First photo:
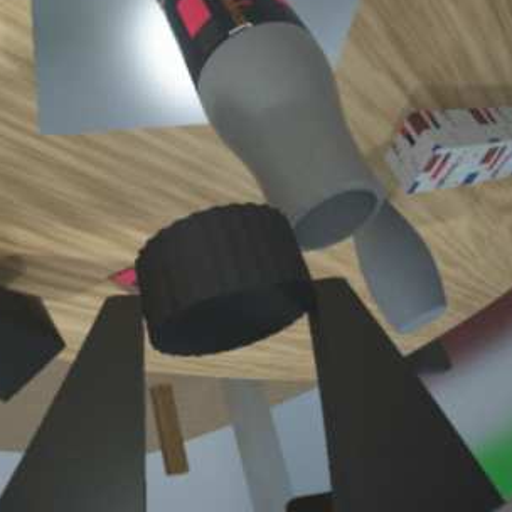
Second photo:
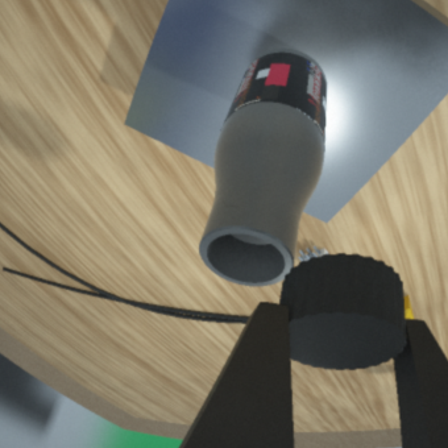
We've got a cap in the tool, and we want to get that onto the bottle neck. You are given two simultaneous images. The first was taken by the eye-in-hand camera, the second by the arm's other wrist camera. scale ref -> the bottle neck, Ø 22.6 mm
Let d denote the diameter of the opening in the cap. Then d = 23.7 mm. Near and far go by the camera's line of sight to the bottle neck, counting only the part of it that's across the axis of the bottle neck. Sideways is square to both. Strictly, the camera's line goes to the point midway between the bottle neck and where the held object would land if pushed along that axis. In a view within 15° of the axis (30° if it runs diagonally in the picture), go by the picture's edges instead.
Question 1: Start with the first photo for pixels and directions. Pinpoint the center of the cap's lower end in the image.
[213, 251]

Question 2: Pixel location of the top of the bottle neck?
[335, 220]

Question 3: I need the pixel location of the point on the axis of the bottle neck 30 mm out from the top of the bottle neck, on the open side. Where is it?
[396, 358]

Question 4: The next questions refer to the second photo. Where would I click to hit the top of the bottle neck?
[245, 260]

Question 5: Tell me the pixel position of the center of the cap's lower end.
[342, 290]

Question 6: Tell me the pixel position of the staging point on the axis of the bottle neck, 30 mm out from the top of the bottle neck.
[216, 380]

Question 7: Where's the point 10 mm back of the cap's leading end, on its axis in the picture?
[340, 326]

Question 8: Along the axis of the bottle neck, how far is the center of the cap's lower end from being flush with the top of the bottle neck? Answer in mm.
0.2 mm

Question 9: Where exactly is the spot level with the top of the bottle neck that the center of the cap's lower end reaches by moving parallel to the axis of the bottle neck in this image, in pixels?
[342, 290]

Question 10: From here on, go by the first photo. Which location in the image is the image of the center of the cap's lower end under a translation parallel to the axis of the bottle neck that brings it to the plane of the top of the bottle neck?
[213, 250]

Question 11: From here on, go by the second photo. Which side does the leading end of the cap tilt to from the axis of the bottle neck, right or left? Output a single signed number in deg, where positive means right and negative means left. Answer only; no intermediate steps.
0.0

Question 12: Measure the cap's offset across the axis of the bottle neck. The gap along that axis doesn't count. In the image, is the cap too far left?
No

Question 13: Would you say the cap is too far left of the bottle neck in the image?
No

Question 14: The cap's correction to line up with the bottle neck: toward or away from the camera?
Toward
